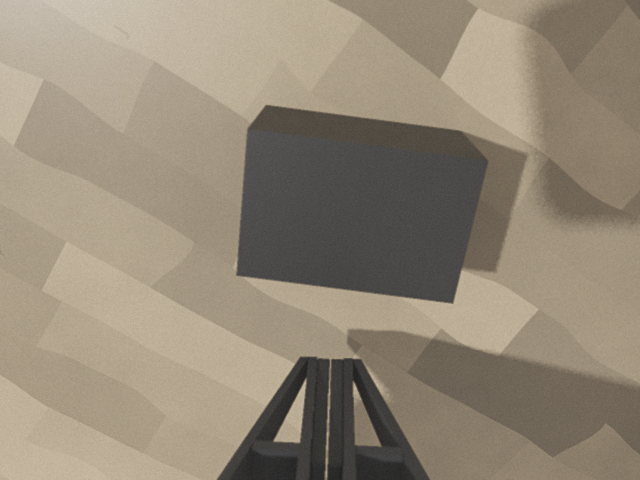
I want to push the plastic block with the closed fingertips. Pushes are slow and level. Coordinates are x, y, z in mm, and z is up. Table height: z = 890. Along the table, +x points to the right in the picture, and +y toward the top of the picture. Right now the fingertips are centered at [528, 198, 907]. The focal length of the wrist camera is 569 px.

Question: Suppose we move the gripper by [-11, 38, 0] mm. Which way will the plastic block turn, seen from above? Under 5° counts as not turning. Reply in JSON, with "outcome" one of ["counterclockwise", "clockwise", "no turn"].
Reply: {"outcome": "clockwise"}

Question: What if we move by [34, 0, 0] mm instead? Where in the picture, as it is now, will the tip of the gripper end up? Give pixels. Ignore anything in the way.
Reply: [503, 369]

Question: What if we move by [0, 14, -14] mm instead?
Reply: [332, 269]

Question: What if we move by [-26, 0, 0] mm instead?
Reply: [198, 363]

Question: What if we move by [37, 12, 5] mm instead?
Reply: [534, 328]
